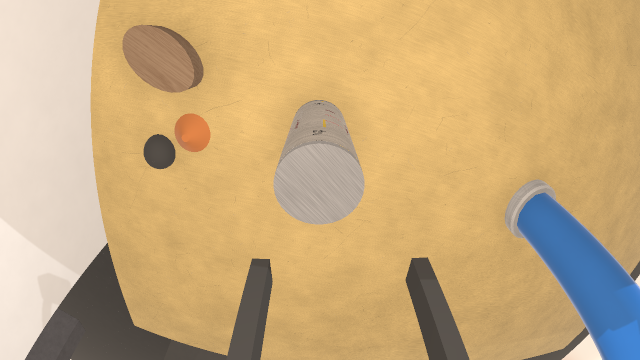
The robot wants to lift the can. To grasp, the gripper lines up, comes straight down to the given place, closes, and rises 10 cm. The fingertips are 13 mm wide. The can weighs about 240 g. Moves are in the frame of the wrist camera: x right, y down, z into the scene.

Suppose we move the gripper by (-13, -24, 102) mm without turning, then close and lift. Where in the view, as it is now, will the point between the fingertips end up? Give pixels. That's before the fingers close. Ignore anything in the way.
(314, 196)

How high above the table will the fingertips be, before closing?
94 mm

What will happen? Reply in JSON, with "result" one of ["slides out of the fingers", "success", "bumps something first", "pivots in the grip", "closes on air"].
{"result": "slides out of the fingers"}
